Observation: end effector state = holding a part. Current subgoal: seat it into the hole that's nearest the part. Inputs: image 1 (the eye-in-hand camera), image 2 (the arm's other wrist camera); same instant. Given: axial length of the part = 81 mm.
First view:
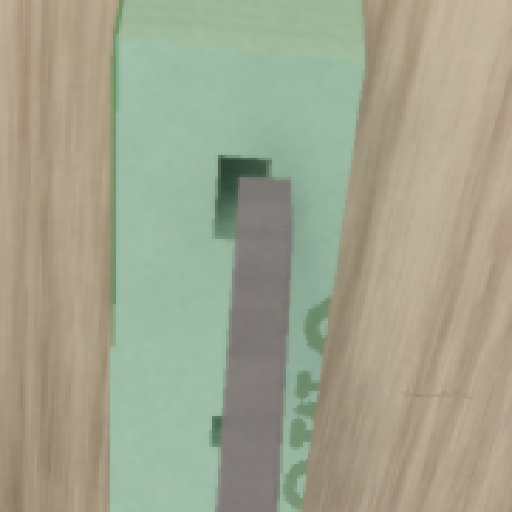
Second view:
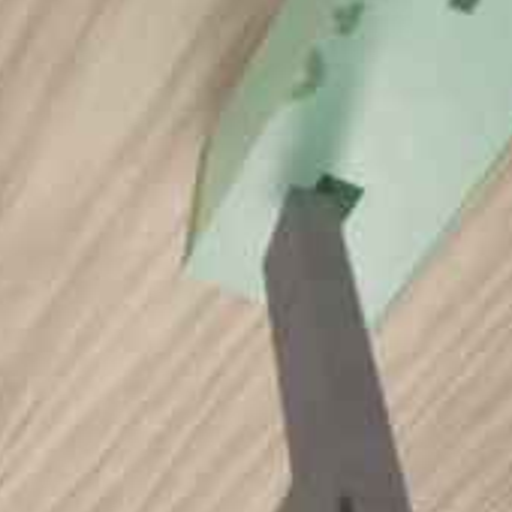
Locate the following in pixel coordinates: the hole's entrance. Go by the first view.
(241, 199)

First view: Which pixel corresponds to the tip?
(267, 206)

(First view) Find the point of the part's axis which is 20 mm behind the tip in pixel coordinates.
(256, 374)

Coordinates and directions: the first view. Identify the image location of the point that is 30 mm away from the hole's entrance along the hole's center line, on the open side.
(232, 391)

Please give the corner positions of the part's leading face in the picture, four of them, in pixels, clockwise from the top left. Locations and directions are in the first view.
(243, 177), (287, 178), (288, 233), (247, 232)

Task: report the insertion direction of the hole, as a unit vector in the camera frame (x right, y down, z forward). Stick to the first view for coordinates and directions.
[0.00, -0.73, 0.69]

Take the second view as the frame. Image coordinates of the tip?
(297, 228)

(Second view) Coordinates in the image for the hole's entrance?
(325, 211)

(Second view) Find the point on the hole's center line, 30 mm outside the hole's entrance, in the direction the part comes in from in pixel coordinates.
(310, 417)

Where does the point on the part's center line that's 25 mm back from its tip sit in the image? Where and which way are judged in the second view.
(319, 342)

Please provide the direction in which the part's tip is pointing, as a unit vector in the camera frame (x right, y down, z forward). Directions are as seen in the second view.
[-0.16, -0.49, 0.86]

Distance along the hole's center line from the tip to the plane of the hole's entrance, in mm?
3 mm

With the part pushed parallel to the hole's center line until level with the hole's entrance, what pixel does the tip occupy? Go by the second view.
(299, 211)

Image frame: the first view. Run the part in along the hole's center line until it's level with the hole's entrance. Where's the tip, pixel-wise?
(267, 190)

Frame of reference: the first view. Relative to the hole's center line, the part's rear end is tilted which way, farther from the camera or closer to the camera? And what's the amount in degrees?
19° farther

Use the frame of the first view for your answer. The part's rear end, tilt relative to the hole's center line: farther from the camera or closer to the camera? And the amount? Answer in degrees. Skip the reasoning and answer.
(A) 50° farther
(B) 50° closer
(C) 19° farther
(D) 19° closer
C

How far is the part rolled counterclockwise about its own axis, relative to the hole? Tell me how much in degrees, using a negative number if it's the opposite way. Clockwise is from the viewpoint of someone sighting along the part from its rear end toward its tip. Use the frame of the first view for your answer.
6

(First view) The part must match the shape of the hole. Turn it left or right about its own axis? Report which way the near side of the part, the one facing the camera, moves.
Right

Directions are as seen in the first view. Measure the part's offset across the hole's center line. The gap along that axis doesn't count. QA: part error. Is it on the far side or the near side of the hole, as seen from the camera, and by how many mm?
Near side, 1 mm

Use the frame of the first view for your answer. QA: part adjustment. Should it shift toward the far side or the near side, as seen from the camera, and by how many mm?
Far side, 1 mm

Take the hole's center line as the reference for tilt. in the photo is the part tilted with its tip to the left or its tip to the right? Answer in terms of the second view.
left

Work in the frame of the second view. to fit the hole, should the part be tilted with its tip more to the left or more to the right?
right

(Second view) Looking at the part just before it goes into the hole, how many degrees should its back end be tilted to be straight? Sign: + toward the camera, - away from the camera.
-18°

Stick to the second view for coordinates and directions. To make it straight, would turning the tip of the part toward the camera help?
Yes
